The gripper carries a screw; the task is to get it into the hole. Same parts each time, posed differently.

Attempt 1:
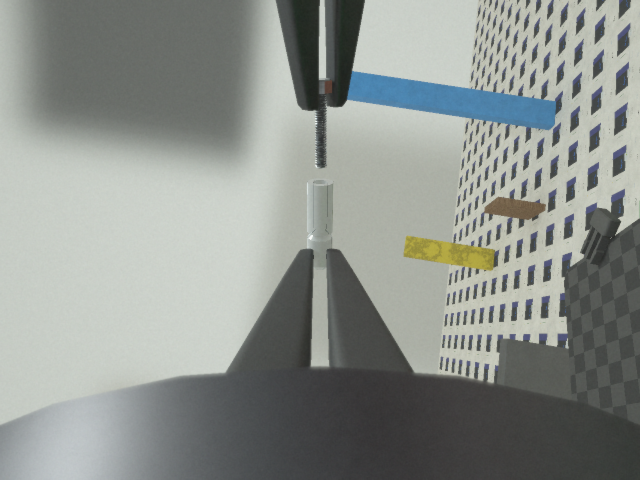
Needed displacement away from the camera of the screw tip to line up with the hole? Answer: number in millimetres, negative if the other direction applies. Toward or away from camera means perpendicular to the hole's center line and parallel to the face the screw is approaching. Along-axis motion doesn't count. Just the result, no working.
0
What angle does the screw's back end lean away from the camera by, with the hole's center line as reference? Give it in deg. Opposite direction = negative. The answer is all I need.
-0.1
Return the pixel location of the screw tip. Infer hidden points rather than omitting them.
[321, 166]
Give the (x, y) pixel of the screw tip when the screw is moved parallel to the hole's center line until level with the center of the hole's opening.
[321, 181]
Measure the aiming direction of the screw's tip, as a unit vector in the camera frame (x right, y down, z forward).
[0.01, 0.91, 0.41]

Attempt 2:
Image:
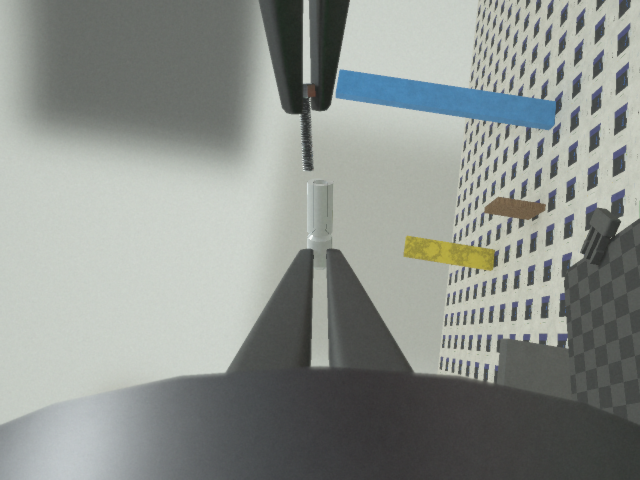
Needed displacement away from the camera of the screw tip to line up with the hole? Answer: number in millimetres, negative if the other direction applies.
-1
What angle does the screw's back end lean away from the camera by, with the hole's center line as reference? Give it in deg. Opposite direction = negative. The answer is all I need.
3.3
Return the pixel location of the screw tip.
[308, 170]
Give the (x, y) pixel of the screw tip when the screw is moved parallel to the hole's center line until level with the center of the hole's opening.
[308, 180]
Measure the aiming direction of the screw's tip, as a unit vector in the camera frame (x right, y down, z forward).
[0.05, 0.93, 0.35]

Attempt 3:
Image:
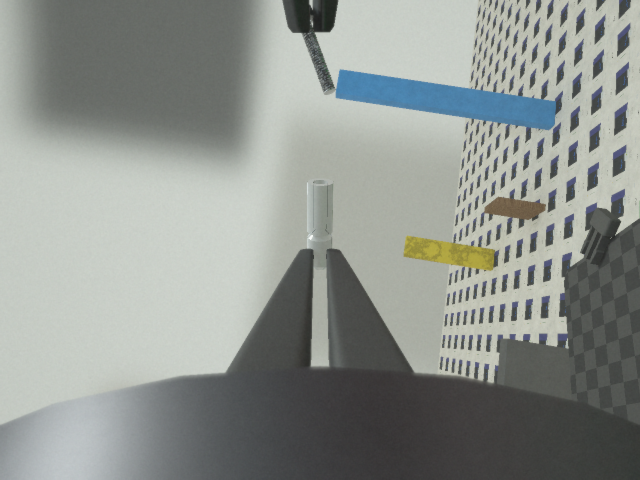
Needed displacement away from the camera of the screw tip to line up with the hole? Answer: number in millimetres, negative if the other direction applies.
3
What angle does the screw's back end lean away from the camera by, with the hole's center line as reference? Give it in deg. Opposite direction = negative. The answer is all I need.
27.8
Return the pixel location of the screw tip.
[329, 92]
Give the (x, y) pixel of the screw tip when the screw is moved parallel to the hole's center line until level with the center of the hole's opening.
[328, 185]
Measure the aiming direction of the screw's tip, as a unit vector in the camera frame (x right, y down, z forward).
[0.34, 0.94, -0.07]

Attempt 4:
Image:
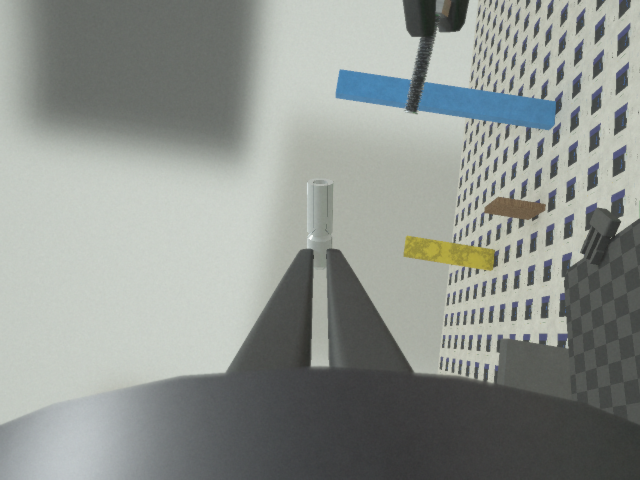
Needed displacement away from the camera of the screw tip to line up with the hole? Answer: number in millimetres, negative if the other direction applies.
19
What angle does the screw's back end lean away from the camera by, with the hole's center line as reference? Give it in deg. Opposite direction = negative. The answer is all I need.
9.9
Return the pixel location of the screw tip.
[410, 113]
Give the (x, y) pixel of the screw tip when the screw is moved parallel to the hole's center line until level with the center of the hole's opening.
[402, 210]
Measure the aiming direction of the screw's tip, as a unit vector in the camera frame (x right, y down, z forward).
[-0.18, 0.95, 0.25]
